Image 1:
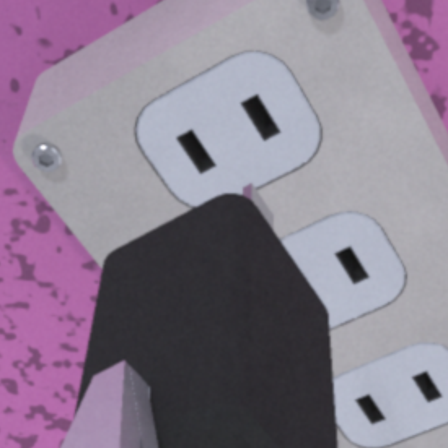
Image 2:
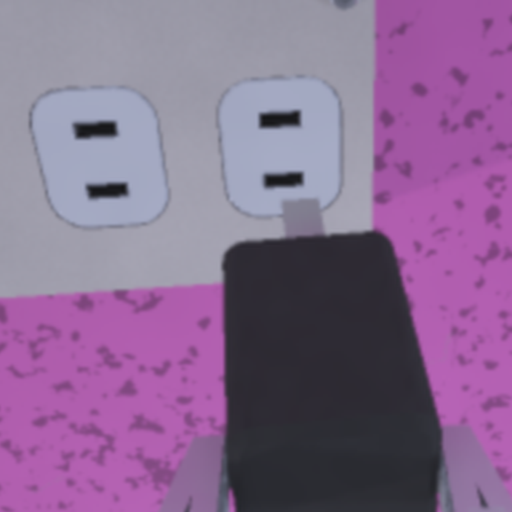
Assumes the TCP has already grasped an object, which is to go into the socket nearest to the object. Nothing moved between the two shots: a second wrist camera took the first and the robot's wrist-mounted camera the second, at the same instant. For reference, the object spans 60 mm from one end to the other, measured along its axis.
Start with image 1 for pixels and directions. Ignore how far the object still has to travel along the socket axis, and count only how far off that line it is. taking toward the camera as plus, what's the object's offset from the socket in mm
+1.8 mm
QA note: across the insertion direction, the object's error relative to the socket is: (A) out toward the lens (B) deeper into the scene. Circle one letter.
A
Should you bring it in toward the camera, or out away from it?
Out away from it
